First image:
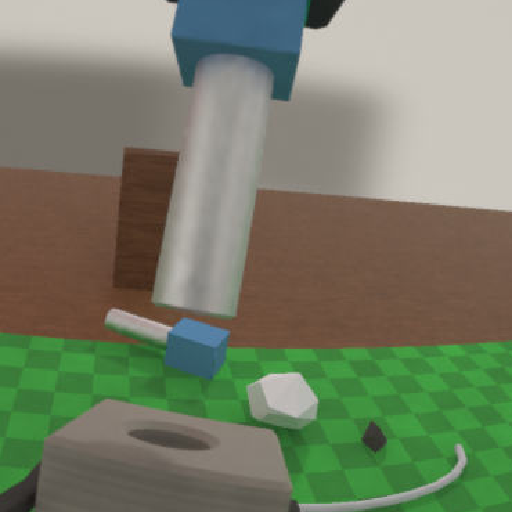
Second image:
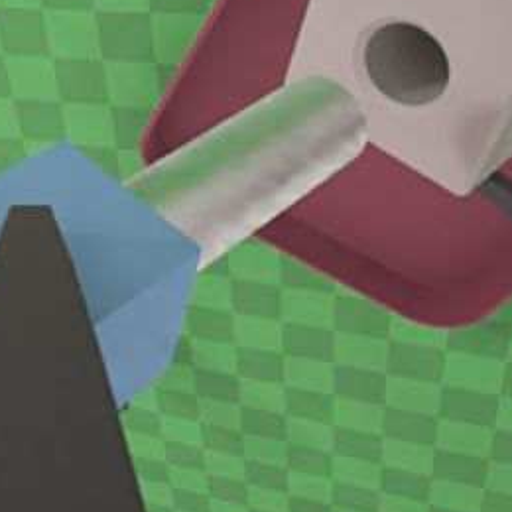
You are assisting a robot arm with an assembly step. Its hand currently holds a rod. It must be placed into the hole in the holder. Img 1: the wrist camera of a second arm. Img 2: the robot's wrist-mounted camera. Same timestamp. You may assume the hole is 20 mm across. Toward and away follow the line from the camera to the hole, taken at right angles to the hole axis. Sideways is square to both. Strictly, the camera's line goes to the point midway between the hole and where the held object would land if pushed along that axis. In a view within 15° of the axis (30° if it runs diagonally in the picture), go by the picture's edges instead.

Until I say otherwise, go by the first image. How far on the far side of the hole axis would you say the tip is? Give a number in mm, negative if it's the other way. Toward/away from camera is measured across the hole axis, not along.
0.0
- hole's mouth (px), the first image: [170, 434]
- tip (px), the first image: [192, 312]
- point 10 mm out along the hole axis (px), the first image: [177, 394]
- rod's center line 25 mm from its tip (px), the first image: [211, 207]
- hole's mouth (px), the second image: [400, 68]
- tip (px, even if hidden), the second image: [325, 118]
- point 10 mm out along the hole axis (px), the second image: [376, 84]
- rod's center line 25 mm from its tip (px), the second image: [249, 168]
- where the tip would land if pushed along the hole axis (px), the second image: [400, 68]
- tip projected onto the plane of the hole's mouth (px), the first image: [170, 434]
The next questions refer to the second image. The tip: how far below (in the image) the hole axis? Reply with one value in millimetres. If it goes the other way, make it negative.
0.0
